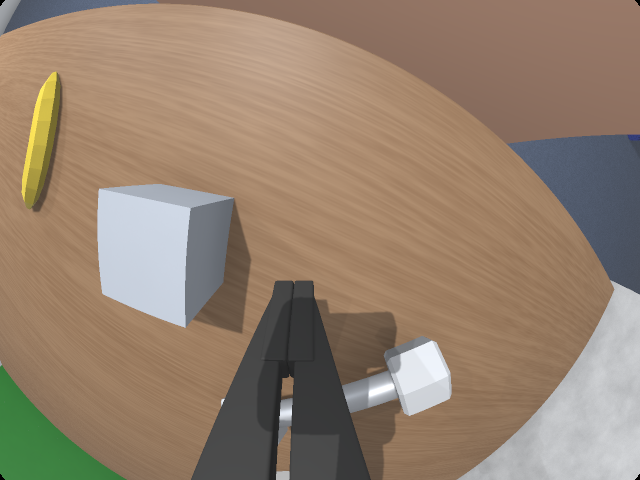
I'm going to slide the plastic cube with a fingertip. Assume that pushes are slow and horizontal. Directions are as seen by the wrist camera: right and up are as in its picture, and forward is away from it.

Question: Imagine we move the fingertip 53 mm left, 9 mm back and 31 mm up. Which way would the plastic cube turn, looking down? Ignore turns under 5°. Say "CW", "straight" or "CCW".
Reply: CCW

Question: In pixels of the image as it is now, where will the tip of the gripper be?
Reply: (183, 223)

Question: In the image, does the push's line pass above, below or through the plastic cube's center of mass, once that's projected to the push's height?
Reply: Above it
